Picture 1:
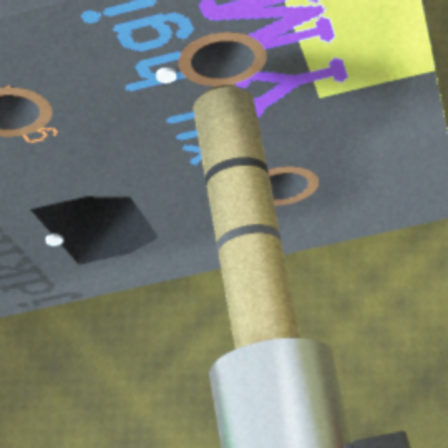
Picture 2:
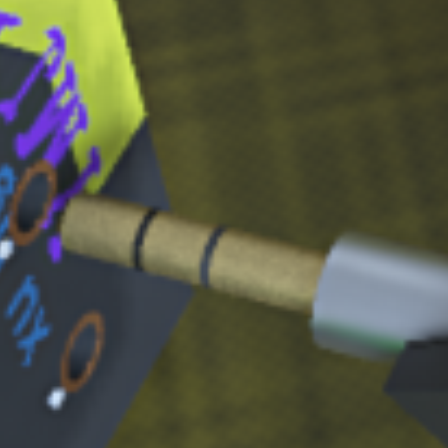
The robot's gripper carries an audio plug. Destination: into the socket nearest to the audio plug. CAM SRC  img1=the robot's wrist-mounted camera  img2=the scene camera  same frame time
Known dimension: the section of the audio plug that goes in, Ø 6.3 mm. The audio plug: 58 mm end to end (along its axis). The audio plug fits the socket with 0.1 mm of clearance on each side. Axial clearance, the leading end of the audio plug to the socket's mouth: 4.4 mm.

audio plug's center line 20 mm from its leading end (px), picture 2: [245, 264]
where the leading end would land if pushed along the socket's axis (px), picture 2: [30, 206]
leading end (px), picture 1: [222, 97]
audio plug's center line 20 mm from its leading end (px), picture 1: [254, 272]
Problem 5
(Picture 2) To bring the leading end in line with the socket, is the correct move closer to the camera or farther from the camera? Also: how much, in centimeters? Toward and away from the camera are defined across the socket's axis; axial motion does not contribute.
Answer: 0.02 cm farther
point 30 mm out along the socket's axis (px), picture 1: [260, 324]
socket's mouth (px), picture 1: [222, 59]
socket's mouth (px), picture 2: [32, 202]
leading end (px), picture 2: [67, 218]
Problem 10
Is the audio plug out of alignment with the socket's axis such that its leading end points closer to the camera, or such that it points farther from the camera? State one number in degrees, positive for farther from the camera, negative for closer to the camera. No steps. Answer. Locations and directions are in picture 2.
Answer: -1.1
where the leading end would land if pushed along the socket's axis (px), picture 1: [217, 61]
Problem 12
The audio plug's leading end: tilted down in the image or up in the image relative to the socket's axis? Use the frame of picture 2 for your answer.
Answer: down
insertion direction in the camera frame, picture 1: [-0.14, -0.95, 0.29]
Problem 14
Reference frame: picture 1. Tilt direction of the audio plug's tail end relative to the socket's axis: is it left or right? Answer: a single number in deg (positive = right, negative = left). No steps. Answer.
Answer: 2.0
